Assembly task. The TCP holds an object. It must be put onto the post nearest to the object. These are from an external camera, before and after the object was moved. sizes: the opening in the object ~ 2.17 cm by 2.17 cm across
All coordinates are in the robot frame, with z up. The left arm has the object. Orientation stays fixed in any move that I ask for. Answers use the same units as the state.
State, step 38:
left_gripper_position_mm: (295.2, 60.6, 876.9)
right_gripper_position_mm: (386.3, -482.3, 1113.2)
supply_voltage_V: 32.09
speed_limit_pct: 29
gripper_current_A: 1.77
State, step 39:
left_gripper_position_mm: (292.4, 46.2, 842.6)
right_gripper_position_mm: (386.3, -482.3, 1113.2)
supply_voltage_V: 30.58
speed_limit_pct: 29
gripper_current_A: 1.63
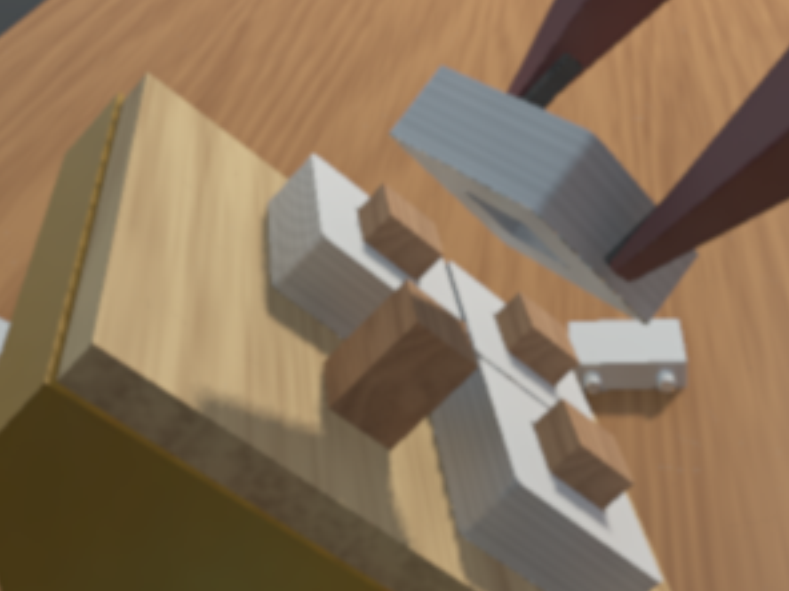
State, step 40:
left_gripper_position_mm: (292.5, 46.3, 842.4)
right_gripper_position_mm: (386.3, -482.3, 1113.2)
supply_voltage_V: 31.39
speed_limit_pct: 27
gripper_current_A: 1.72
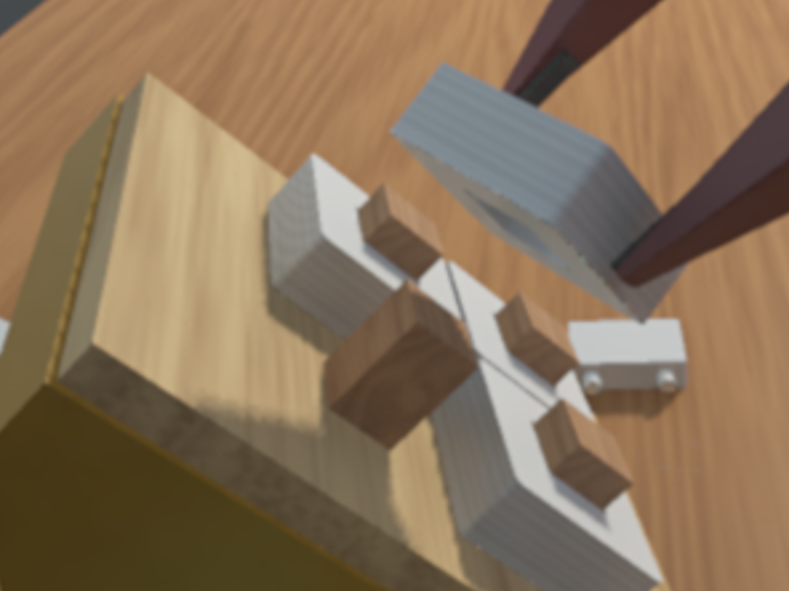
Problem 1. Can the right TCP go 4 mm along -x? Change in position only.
(-4.0, 0.0, 0.0)

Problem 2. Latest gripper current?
1.72 A
